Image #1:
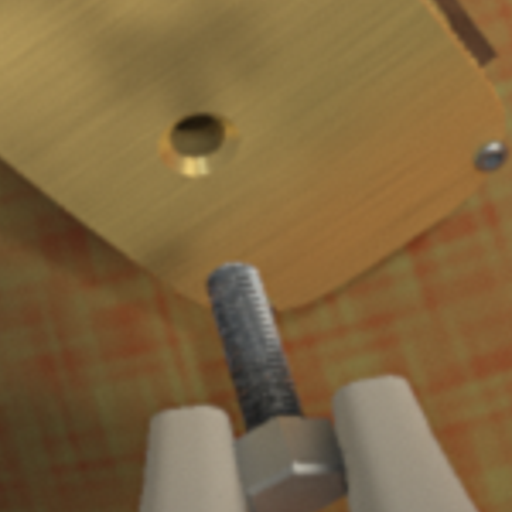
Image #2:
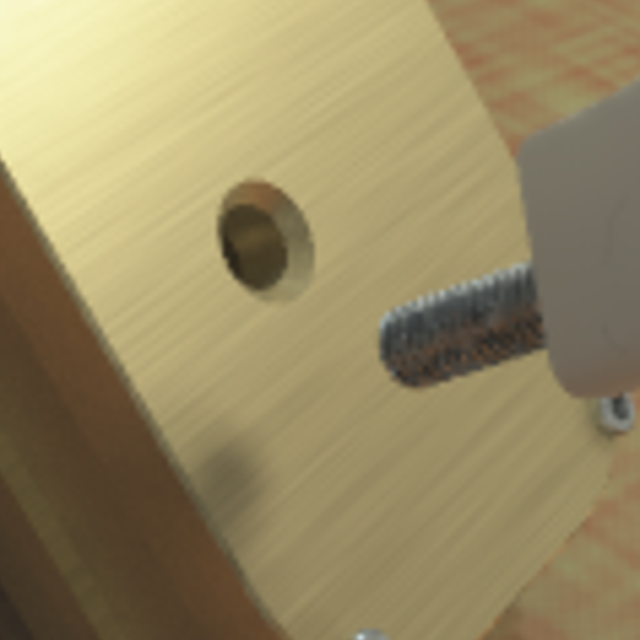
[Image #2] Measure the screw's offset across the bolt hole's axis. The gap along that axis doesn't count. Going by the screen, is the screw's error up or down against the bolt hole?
The error is down on the screen.
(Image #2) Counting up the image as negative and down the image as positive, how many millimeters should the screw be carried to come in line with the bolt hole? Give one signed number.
-10.4 mm
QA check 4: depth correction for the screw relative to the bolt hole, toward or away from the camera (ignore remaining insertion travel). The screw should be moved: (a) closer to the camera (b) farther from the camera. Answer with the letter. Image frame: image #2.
b
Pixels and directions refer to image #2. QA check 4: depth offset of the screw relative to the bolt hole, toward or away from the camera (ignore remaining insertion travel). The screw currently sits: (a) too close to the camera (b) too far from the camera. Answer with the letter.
a
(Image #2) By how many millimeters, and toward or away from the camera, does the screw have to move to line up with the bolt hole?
2.9 mm away from the camera.
